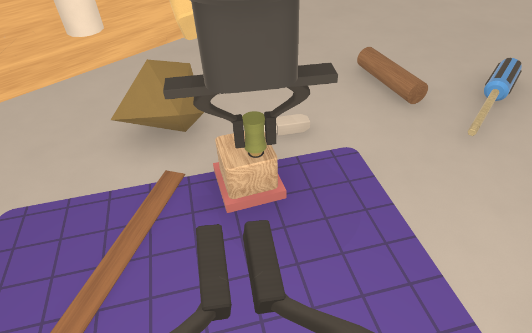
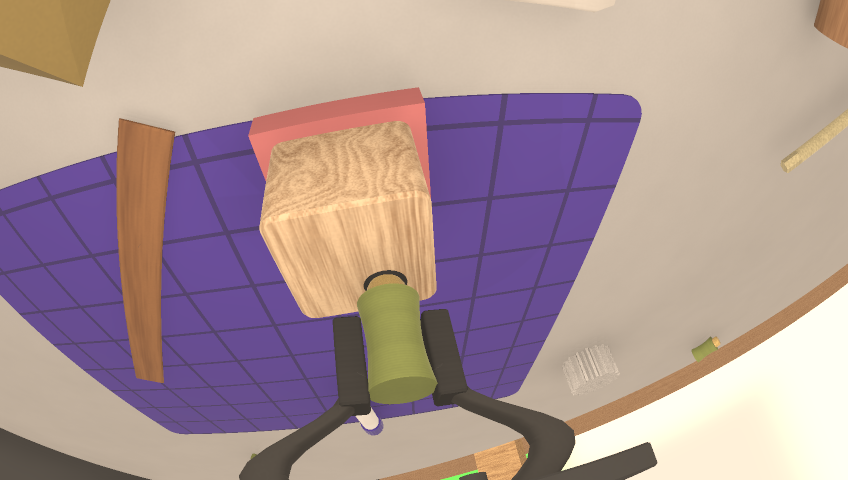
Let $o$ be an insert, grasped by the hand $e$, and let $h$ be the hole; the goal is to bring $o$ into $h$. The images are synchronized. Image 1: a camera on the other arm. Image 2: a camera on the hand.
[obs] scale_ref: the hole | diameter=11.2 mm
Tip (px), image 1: (255,152)
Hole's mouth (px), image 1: (255,152)
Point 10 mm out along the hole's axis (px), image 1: (255,141)
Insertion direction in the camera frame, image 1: [0.04, 0.74, 0.67]
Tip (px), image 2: (385,284)
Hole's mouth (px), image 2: (385,284)
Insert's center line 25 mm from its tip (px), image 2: (400,375)
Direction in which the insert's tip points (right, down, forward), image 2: [-0.18, -0.75, 0.64]
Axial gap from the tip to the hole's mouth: 0.2 mm
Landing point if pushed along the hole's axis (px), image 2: (385,284)
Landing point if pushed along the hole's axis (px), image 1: (255,152)

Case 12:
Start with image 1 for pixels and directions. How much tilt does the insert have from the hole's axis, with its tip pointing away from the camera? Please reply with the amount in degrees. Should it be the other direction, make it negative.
0

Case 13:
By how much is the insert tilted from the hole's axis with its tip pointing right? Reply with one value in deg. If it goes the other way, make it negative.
0

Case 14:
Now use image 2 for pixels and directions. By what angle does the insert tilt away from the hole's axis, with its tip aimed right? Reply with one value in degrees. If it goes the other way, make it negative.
0

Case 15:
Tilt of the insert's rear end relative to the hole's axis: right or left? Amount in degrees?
0°
